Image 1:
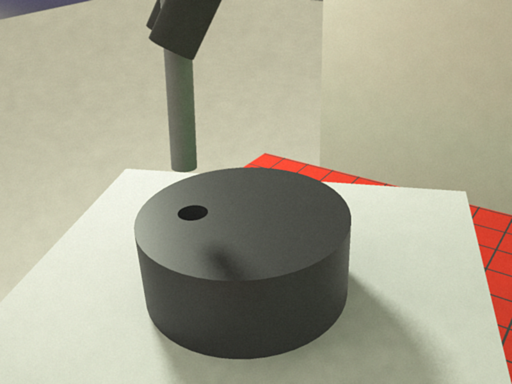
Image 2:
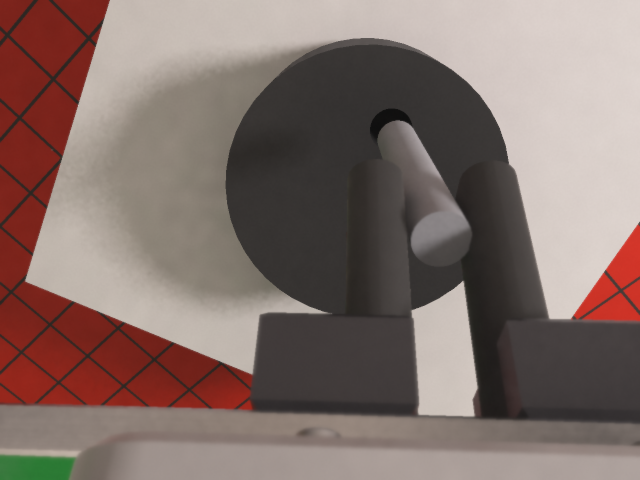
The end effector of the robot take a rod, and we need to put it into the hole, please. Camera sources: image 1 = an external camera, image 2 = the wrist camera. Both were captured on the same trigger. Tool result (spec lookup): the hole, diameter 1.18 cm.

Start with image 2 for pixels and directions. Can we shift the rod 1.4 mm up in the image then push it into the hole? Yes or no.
No. That move goes the wrong way. Swing the rod's tail end 2.5 deg left and 3.0 deg up in the image, pivoting on its tip. Shift the rod 1.4 mm down in the image. Then slide it straight in.
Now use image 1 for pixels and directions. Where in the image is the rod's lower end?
(184, 167)
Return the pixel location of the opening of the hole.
(192, 212)
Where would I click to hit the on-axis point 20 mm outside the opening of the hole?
(187, 165)
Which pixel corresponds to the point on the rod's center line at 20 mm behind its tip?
(181, 114)
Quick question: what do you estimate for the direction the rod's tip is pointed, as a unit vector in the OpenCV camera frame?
[-0.01, 0.90, 0.43]
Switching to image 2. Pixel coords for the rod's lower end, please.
(396, 139)
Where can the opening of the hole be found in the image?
(391, 129)
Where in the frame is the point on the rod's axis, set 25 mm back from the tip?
(410, 171)
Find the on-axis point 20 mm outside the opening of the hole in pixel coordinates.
(396, 145)
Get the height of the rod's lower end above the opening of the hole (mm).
19.6
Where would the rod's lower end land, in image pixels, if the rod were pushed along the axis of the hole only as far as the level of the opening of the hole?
(391, 124)
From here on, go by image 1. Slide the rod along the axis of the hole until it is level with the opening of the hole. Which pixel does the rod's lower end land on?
(189, 213)
